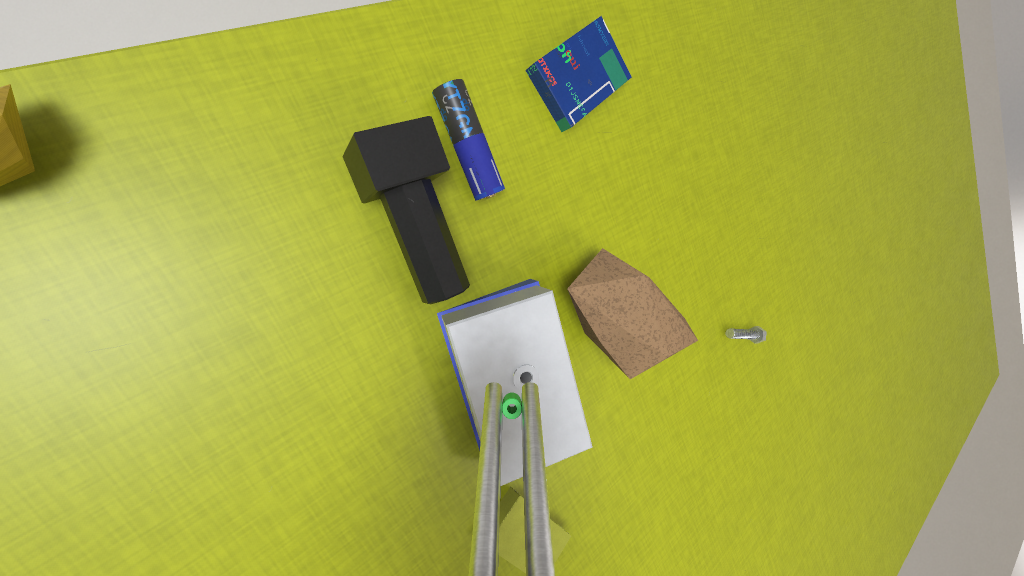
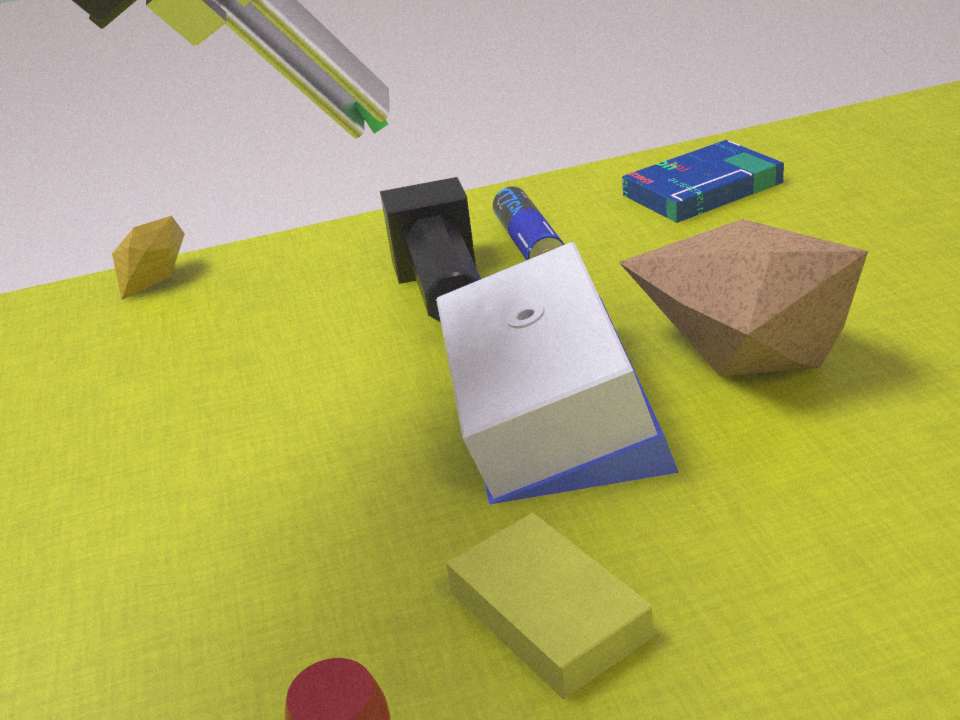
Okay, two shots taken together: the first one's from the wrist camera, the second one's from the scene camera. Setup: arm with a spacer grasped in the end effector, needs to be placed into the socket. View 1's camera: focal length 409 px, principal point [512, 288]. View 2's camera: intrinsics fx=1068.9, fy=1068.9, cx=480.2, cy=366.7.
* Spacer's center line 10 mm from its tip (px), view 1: [511, 406]
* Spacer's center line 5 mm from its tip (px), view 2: [374, 118]
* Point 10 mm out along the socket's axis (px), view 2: [516, 294]
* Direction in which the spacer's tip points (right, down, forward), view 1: [0.00, 0.11, 0.99]
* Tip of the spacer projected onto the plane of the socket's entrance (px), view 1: [474, 346]
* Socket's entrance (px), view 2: [525, 313]
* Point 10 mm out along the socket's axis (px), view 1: [531, 383]
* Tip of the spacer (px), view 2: [381, 129]
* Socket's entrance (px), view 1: [526, 378]
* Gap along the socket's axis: 85.3 mm

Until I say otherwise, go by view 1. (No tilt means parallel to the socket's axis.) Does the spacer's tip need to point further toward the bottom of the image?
No

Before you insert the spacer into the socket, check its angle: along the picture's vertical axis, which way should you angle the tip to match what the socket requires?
Up
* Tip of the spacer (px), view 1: [511, 402]
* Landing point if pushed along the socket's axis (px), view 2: [463, 302]

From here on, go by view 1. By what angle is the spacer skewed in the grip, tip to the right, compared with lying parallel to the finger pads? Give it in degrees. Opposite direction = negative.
0

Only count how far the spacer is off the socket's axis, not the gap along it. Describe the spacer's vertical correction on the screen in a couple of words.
Move it down

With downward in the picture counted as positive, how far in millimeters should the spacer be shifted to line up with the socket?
+21.6 mm

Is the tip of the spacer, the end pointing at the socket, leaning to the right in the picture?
Yes

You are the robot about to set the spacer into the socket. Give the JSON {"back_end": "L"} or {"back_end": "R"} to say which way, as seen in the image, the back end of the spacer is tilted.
{"back_end": "L"}

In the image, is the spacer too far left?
Yes

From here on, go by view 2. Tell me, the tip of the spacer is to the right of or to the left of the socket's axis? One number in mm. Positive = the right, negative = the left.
-21.8

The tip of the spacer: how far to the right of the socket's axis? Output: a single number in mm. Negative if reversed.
-21.8

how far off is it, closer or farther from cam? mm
farther, 30.9 mm

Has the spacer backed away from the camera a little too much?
Yes
